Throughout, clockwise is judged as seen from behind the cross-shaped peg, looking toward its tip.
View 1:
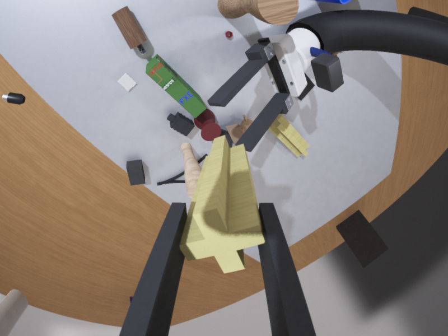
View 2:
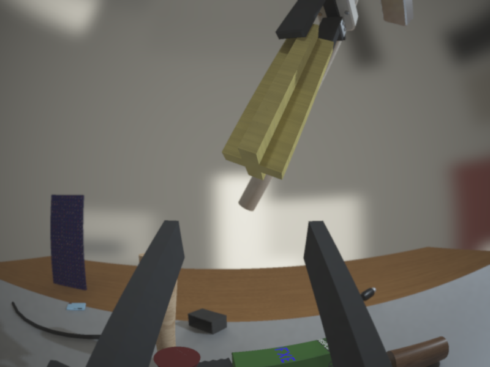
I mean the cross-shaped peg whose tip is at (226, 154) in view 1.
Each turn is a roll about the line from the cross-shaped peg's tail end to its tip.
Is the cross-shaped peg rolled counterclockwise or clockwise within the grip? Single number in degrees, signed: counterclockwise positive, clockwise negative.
19
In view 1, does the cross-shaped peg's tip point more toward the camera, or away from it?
Away
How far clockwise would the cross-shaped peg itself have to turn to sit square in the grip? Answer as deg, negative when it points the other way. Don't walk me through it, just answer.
19
